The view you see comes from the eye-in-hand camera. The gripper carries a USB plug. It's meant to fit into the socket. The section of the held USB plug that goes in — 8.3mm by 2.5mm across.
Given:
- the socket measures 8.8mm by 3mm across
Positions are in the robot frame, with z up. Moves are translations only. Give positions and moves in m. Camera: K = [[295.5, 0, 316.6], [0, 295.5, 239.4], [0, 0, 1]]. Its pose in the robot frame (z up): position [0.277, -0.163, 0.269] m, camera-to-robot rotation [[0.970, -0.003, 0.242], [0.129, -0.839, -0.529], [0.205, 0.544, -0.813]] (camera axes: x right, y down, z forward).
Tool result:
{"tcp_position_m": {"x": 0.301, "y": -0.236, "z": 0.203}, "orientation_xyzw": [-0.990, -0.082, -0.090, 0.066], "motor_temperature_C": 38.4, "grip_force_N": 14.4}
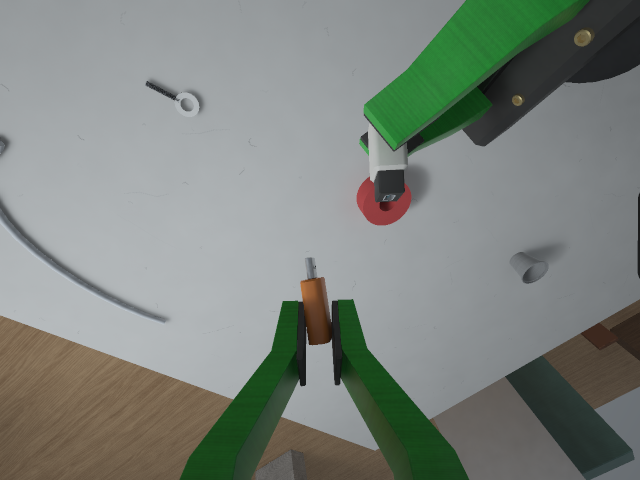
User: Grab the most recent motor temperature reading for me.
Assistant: 38.4 C

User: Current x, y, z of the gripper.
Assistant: {"x": 0.301, "y": -0.236, "z": 0.203}
